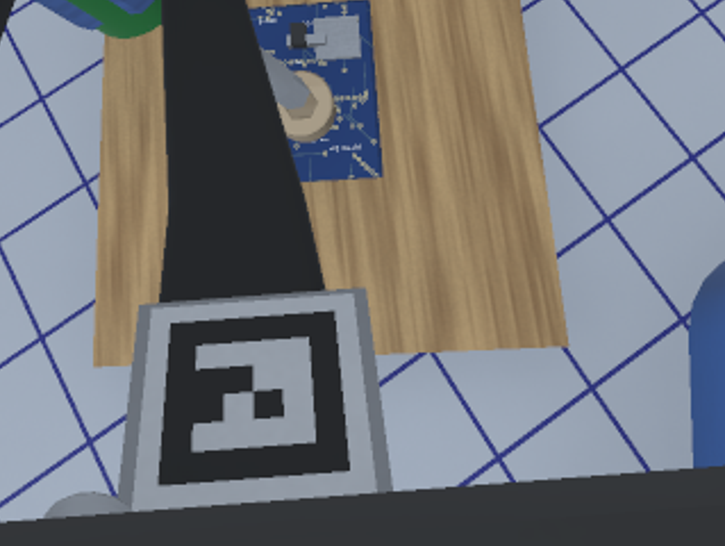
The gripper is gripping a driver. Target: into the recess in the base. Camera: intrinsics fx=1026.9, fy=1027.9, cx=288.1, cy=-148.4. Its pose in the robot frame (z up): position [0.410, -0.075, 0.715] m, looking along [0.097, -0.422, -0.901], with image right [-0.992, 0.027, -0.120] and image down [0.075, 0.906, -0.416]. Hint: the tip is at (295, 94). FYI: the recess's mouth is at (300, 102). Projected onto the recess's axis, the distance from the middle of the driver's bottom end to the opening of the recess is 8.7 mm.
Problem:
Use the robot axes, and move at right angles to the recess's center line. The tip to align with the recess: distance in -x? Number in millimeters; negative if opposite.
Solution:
0

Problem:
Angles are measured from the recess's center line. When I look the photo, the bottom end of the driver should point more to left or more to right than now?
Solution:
left

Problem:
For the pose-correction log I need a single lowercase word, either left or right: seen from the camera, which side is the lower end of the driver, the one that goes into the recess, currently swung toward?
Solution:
right

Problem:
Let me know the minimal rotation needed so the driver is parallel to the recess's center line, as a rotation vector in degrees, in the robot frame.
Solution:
[-5, -15, 0]

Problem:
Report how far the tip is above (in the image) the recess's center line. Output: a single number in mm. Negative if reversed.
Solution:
0

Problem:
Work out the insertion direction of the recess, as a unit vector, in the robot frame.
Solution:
[0.00, 0.00, -1.00]

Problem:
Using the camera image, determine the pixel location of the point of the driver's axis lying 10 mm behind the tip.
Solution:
(277, 81)

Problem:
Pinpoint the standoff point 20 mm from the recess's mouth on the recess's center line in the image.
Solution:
(289, 82)

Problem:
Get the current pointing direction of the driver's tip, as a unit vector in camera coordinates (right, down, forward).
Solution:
[0.38, 0.46, 0.80]

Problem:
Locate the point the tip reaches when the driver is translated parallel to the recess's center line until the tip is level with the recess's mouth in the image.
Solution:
(300, 102)

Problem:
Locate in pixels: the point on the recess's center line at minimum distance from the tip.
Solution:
(296, 94)
